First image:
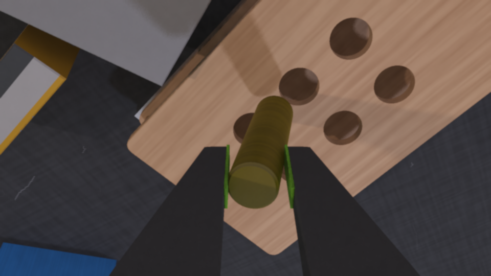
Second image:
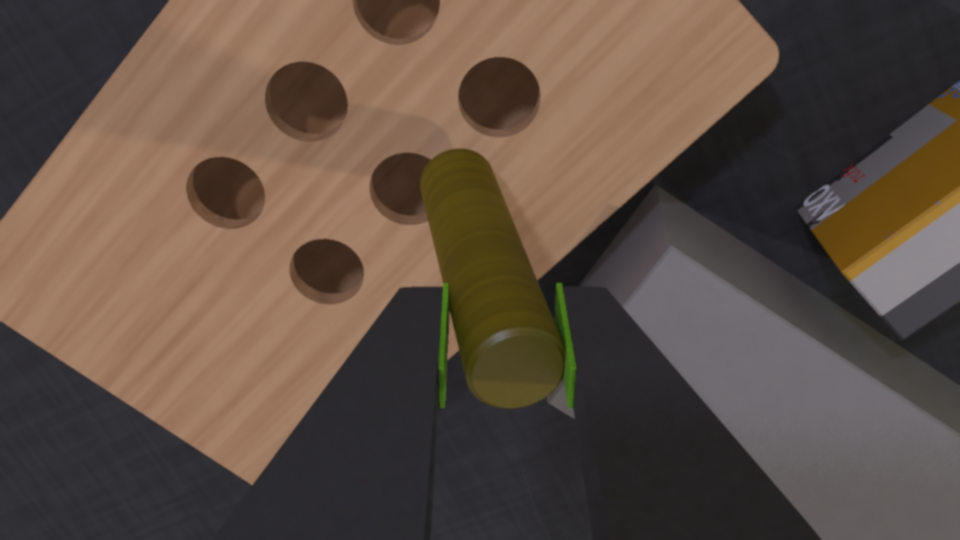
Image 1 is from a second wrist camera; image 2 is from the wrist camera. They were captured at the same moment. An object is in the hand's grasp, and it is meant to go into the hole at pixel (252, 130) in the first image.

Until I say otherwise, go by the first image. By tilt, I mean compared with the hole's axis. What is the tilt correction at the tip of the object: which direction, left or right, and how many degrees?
Left, 9°
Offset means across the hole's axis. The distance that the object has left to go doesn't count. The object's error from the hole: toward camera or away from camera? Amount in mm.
Toward camera, 13.6 mm.
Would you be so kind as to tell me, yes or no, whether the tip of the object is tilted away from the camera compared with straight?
Yes
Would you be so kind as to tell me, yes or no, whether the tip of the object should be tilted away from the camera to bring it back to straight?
No
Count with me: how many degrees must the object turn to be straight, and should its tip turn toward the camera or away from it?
6 degrees, toward the camera.
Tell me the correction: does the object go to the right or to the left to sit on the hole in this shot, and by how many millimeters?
To the left, 10.5 millimeters
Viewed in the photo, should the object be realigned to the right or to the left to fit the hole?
Left
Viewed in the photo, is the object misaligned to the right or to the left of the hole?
Right
